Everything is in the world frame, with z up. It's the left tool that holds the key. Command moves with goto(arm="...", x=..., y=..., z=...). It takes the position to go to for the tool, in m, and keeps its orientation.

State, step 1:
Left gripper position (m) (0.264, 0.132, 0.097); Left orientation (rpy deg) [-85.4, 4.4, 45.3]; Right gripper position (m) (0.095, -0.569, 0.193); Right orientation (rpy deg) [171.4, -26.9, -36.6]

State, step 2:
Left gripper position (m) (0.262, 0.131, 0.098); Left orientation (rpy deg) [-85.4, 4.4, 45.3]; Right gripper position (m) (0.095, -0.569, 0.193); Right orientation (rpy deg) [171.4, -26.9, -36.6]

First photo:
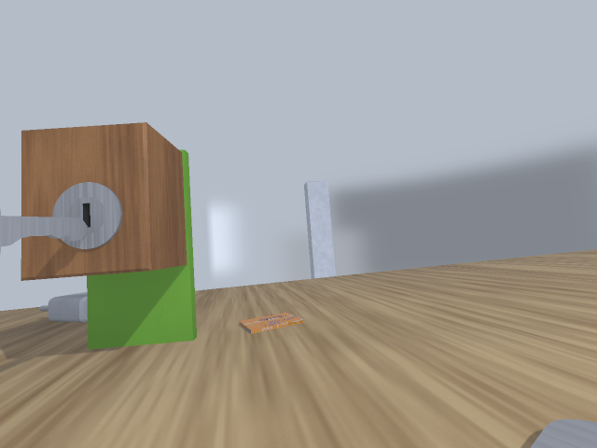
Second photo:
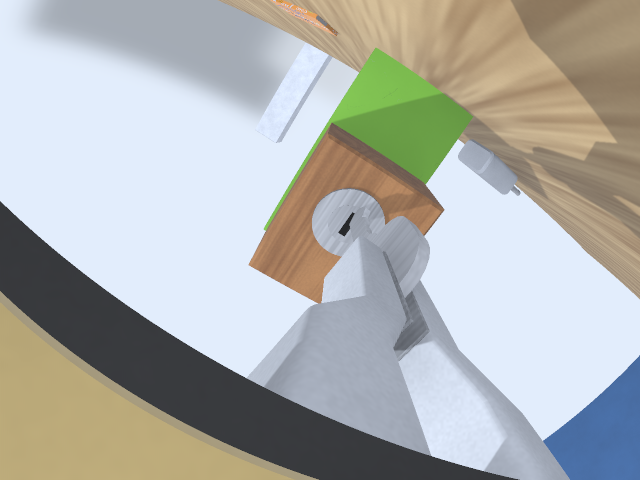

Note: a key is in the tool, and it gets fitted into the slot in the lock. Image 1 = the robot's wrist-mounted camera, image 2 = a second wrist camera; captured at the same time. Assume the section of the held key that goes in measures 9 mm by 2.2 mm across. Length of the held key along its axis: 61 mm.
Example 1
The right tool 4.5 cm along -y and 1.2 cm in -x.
goto(arm="right", x=0.083, y=-0.614, z=0.193)
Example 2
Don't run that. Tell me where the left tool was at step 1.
(0.264, 0.132, 0.097)
